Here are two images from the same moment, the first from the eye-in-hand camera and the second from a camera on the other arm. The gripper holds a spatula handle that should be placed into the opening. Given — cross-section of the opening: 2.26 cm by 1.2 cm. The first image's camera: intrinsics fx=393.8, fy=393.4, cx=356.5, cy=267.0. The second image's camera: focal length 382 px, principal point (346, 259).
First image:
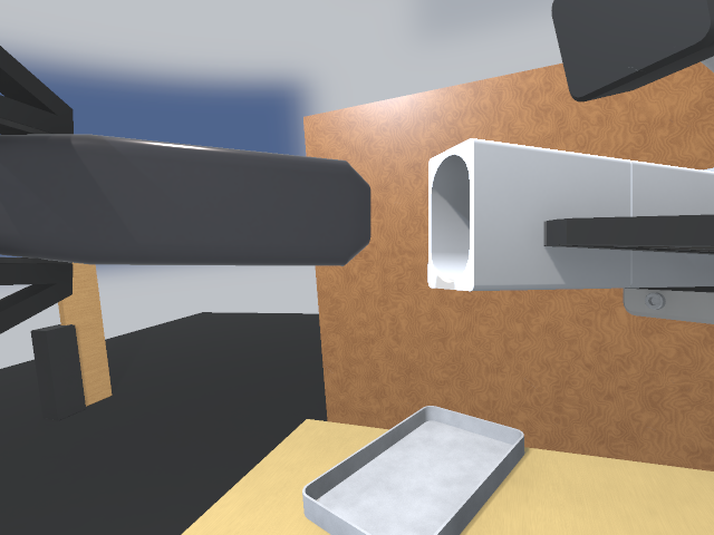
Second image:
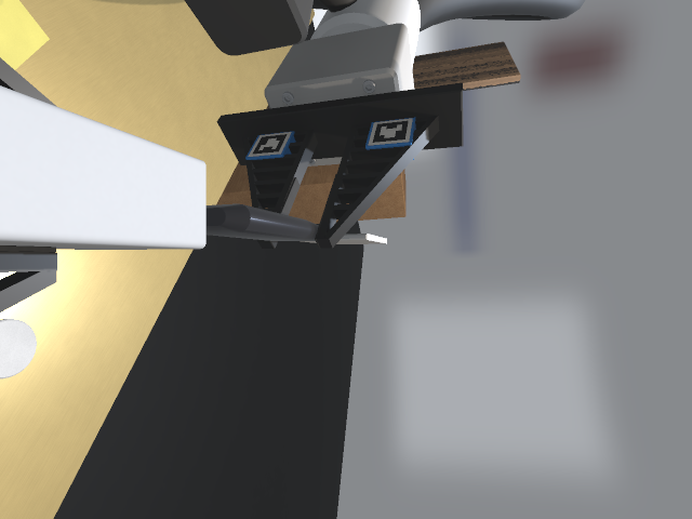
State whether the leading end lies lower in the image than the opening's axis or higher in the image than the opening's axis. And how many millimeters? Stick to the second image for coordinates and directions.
0 mm
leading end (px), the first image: (366, 214)
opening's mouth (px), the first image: (448, 219)
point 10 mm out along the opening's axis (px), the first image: (398, 216)
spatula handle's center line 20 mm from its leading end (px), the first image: (239, 208)
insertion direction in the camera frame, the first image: [0.94, 0.00, 0.34]
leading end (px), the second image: (205, 217)
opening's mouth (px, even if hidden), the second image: (145, 207)
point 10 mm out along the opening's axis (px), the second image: (186, 214)
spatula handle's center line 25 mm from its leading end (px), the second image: (265, 226)
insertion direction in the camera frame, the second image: [-0.31, 0.00, -0.95]
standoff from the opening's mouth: 16 mm
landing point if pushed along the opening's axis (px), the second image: (145, 207)
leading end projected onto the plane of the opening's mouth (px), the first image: (448, 219)
